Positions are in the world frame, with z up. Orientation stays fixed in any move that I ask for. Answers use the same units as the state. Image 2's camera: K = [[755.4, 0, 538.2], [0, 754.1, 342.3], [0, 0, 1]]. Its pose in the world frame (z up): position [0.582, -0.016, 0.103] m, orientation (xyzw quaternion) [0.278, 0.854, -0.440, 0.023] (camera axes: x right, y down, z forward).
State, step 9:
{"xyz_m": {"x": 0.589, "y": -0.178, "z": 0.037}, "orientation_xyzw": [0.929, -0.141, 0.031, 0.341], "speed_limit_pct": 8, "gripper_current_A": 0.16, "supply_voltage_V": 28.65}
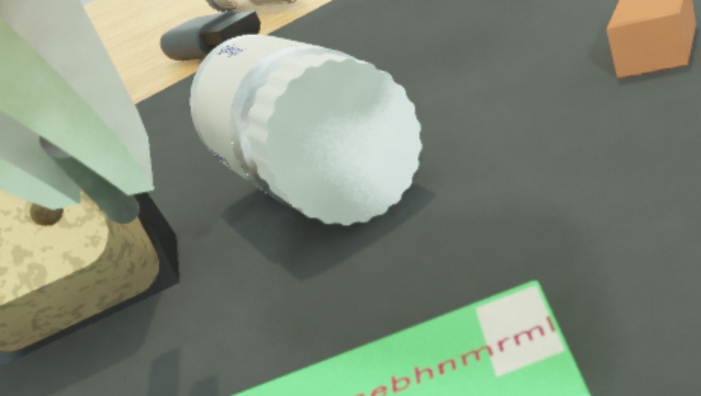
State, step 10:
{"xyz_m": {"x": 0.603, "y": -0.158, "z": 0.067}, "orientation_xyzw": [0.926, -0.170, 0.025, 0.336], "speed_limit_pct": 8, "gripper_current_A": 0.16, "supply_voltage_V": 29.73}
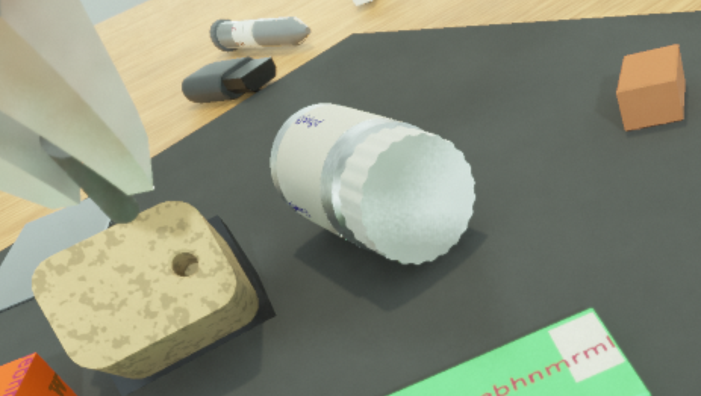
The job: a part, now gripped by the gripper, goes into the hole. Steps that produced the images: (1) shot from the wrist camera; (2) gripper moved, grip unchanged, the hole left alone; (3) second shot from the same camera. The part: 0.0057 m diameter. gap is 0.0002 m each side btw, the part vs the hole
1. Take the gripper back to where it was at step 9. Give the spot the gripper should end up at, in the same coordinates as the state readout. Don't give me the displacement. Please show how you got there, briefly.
Now at {"x": 0.603, "y": -0.158, "z": 0.067}
Move by {"x": -0.014, "y": -0.020, "z": -0.030}
x: 0.603 - 0.014 = 0.589
y: -0.158 - 0.020 = -0.178
z: 0.067 - 0.030 = 0.037
Answer: {"x": 0.589, "y": -0.178, "z": 0.037}
